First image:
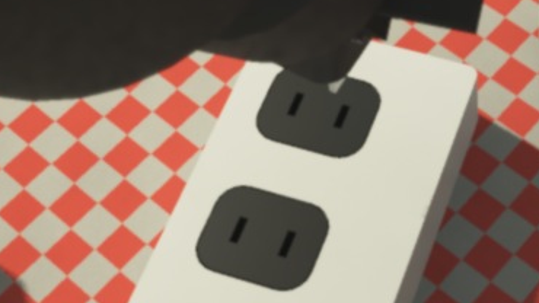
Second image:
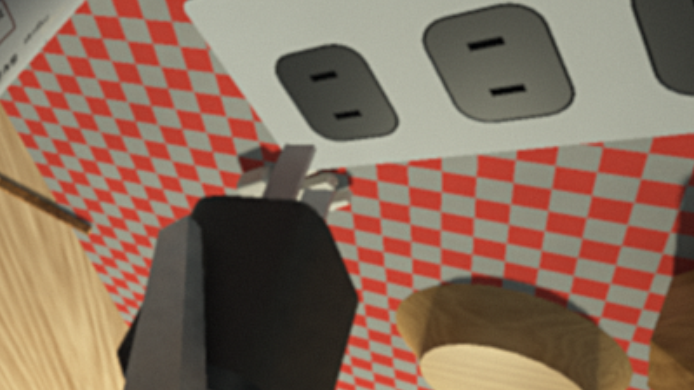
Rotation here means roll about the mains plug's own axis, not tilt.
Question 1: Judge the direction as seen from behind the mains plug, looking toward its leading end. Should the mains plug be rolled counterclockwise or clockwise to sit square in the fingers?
Counterclockwise
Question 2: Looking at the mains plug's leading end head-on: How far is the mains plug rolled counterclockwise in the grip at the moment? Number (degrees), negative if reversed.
13
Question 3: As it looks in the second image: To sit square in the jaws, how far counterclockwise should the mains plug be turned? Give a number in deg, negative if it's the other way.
13
